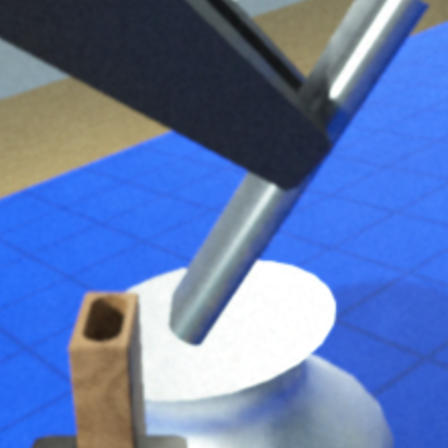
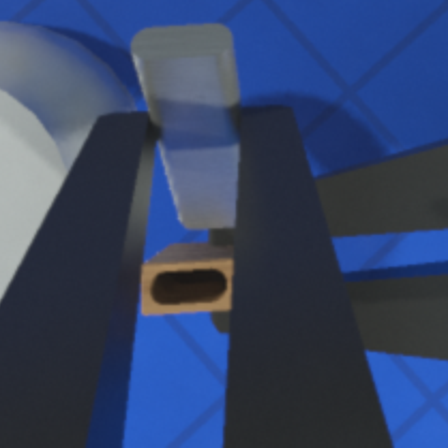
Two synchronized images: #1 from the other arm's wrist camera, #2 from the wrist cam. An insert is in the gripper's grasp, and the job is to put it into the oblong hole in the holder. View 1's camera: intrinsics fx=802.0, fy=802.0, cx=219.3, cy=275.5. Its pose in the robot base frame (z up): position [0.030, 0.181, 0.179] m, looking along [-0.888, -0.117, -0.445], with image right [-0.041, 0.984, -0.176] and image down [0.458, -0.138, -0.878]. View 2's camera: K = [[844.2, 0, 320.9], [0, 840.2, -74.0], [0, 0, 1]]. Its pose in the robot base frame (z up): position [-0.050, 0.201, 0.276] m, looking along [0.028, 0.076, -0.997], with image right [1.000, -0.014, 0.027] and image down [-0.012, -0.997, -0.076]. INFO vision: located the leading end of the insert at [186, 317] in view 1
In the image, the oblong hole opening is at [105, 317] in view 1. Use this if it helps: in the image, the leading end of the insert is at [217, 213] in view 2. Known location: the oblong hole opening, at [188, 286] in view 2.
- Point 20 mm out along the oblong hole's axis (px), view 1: [96, 188]
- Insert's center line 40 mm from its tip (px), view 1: [351, 63]
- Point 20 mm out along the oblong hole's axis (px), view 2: [170, 308]
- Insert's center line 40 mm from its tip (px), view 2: [190, 83]
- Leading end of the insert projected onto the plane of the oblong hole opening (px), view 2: [219, 211]
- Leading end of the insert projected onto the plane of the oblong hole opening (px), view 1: [187, 338]
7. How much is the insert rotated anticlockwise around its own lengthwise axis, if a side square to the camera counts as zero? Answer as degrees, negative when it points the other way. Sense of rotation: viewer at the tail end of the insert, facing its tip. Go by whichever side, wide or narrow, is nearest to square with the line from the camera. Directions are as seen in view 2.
-12
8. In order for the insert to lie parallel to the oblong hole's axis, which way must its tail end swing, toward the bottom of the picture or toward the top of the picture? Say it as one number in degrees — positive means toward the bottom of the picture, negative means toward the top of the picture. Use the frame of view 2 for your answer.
30
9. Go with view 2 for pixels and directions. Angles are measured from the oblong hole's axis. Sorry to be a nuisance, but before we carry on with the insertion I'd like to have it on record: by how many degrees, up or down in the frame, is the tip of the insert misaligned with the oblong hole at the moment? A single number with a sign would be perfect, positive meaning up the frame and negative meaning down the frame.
-30°
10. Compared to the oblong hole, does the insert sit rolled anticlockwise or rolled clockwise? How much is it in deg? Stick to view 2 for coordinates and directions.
Anticlockwise, 1°
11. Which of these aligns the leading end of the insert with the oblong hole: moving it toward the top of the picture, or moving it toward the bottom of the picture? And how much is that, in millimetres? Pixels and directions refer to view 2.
Down, 12 mm
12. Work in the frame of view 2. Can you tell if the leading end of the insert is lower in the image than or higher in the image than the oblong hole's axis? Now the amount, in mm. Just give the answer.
Higher, 12 mm
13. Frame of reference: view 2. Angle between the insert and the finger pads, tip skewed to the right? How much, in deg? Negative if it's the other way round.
0
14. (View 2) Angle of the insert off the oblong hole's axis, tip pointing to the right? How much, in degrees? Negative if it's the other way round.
1
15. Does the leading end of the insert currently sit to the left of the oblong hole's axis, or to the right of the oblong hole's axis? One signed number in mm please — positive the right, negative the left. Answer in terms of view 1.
11
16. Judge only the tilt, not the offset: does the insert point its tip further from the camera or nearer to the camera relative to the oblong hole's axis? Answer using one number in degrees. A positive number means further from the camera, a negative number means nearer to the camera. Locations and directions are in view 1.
4
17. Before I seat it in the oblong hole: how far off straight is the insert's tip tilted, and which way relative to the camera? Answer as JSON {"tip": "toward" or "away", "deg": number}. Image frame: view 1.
{"tip": "away", "deg": 4}
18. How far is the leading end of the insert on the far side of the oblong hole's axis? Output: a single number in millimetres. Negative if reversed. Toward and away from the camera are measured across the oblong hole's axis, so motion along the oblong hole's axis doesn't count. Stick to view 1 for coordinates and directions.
-7
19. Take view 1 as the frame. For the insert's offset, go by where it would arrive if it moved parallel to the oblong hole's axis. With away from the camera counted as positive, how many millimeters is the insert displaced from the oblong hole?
-7 mm
